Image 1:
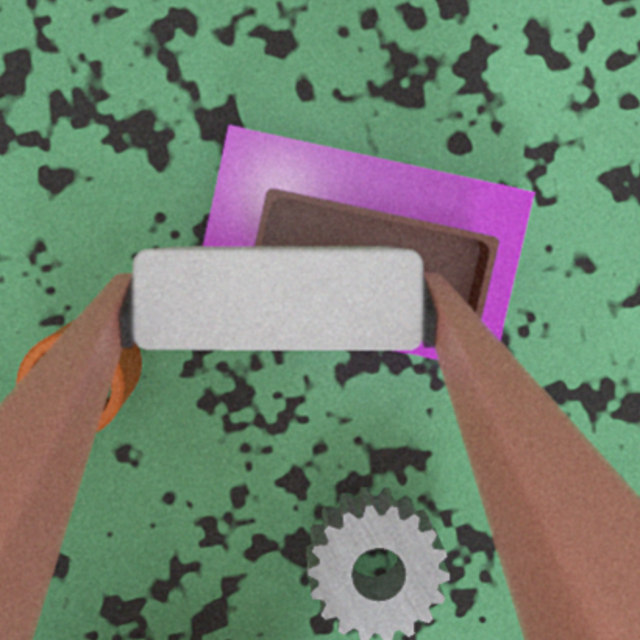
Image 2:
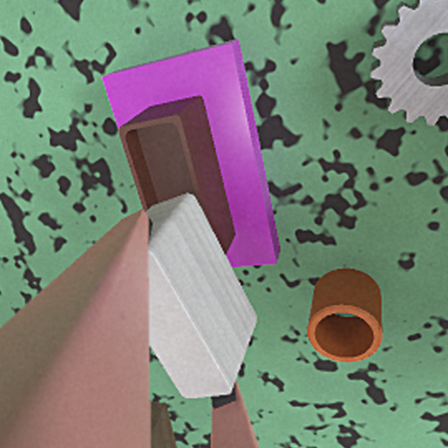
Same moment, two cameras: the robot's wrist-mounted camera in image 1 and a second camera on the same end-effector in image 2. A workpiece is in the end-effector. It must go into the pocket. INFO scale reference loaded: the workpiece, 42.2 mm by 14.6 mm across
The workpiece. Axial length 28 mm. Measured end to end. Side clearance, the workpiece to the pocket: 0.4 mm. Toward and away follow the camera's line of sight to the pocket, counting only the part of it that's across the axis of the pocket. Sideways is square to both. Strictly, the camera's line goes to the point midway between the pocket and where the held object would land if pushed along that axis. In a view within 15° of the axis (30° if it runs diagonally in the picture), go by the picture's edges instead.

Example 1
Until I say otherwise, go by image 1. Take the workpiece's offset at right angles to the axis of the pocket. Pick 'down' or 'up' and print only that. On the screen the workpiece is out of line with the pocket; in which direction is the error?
down
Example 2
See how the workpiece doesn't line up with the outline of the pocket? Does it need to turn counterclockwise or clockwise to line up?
clockwise
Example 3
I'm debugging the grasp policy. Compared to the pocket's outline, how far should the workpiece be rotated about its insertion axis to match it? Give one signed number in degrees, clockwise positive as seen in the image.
12°
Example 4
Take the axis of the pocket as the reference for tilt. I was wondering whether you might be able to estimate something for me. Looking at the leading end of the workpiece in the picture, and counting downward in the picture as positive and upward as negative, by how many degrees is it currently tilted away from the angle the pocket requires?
+3°
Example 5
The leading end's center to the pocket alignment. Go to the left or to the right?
right
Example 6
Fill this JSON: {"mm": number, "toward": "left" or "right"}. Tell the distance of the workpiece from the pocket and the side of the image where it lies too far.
{"mm": 17.8, "toward": "left"}
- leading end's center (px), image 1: (280, 286)
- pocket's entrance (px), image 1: (373, 258)
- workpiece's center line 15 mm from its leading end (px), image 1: (279, 293)
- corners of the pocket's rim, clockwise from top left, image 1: (272, 194), (492, 242), (474, 320), (255, 273)
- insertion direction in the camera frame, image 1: [0.00, -0.05, 1.00]
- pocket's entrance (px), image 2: (171, 202)
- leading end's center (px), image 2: (204, 266)
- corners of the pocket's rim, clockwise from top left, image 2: (122, 131), (175, 120), (215, 267), (167, 270)
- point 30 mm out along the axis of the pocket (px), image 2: (129, 255)
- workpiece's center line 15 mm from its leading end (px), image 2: (186, 298)
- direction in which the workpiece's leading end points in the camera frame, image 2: [0.34, -0.54, 0.77]
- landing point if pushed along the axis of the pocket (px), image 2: (212, 251)
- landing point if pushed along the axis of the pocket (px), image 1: (280, 281)
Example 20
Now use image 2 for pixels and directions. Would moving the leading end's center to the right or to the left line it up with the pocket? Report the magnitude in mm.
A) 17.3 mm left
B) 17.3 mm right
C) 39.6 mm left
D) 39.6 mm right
A
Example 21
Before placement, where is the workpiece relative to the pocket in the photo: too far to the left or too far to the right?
It's too far to the right.
